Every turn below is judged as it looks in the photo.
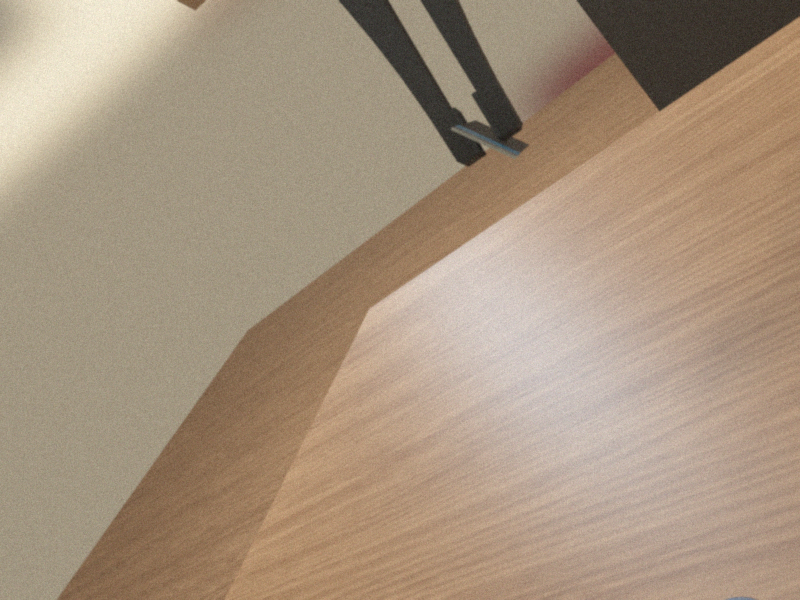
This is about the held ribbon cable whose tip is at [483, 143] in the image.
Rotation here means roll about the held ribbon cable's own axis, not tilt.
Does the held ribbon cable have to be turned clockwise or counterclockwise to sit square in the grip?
clockwise

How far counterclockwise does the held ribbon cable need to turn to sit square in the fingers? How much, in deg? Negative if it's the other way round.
-31

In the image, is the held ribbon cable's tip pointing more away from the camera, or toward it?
toward
